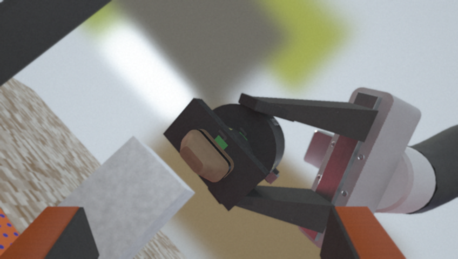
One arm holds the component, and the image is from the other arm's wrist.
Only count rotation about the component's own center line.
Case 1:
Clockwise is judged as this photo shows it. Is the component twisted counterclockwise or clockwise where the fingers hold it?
clockwise
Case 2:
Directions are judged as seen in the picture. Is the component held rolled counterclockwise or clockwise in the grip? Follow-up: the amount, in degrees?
clockwise, 24.1°
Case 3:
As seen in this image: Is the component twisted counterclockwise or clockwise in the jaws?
clockwise
